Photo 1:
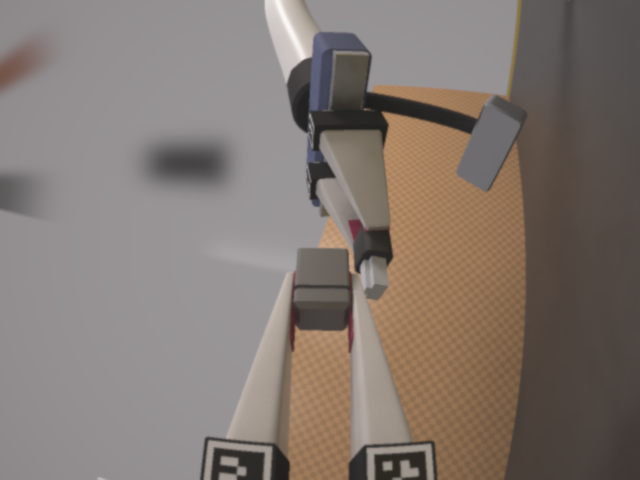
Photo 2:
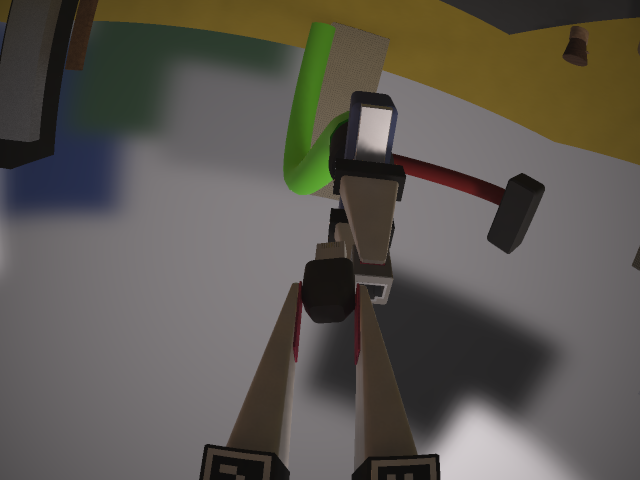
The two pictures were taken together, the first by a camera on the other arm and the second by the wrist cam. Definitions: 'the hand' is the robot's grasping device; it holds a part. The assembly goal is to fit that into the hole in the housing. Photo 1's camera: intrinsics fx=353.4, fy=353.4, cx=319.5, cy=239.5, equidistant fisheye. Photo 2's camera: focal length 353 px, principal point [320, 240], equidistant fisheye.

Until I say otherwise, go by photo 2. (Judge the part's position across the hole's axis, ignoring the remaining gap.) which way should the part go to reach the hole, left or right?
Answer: right
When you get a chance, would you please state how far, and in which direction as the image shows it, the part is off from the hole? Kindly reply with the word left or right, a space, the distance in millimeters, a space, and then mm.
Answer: left 16.7 mm
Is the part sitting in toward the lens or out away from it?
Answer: in
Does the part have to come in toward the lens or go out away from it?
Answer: out
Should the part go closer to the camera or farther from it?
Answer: Farther
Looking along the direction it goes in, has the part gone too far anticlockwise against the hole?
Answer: Yes
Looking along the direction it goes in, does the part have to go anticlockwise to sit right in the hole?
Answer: No
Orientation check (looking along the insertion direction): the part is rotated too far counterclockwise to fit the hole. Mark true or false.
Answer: True
